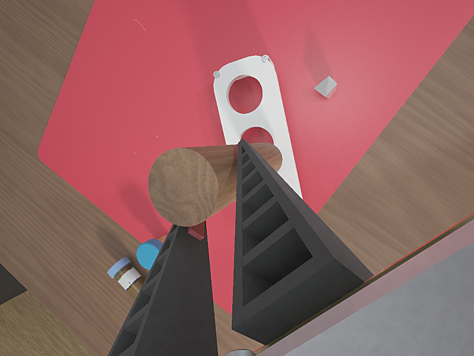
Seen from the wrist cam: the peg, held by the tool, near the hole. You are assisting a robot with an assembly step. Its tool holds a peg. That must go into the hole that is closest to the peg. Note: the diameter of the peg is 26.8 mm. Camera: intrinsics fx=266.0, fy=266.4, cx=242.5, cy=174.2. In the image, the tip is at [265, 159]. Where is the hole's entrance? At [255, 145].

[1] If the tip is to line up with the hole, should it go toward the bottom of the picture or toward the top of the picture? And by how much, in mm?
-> 11 mm up
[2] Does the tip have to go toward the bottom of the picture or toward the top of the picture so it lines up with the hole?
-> up
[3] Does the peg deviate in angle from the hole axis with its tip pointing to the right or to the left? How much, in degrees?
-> 2° right
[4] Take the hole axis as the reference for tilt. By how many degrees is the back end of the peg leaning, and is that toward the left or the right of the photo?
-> 2°, toward the left.
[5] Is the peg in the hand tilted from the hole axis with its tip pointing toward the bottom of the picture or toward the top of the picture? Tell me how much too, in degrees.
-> 1° down
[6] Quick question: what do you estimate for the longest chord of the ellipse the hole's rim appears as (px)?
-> 38
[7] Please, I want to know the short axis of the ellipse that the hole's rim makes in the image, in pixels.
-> 36
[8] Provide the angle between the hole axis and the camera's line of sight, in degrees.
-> 13
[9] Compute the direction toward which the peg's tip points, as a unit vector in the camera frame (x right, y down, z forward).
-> [0.30, -0.13, 0.94]
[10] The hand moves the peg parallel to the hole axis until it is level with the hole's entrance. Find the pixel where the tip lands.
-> [267, 158]
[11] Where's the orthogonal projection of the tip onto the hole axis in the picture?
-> [253, 145]
